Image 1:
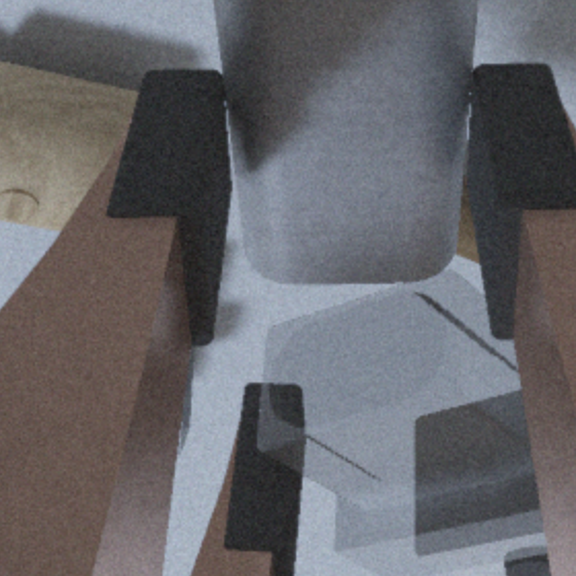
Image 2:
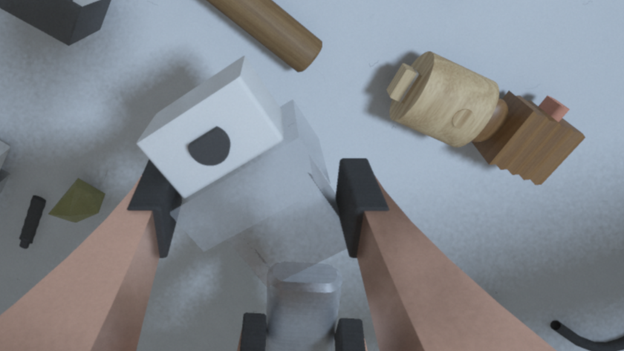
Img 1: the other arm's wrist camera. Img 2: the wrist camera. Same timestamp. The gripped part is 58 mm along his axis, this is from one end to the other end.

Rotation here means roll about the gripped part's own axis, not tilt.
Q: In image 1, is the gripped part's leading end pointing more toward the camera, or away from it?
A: toward
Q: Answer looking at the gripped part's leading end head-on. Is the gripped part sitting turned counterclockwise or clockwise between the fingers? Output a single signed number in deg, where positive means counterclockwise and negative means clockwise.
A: 2
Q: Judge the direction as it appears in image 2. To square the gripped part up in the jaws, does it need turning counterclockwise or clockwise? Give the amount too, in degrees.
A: 2° counterclockwise
